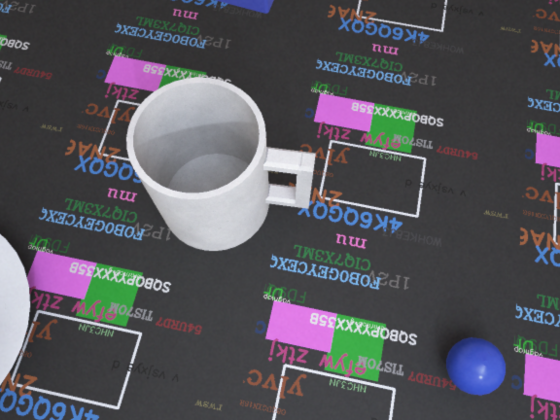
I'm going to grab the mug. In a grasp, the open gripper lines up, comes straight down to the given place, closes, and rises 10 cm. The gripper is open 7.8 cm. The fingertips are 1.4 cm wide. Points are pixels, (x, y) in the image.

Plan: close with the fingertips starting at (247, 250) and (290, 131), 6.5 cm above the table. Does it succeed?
Yes.
